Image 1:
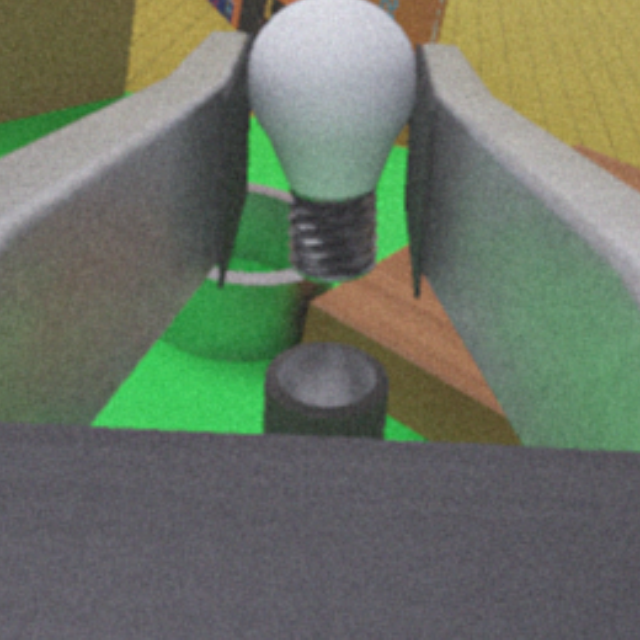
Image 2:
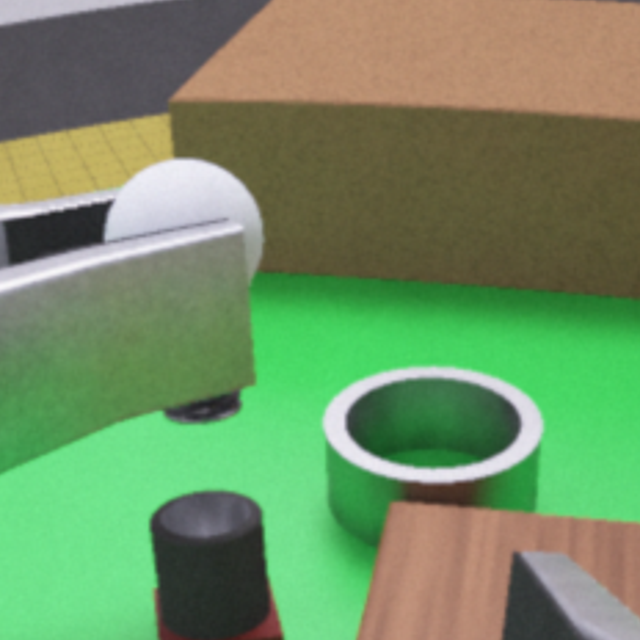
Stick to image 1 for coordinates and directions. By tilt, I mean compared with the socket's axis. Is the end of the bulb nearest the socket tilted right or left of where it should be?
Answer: right
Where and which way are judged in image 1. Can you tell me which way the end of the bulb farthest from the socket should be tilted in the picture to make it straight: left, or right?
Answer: Right
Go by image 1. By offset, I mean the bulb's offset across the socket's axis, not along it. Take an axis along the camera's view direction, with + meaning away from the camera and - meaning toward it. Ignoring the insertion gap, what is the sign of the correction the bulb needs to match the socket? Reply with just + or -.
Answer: -
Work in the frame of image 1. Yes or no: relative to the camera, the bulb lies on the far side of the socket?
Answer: Yes
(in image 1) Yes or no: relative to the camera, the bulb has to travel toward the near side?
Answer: Yes
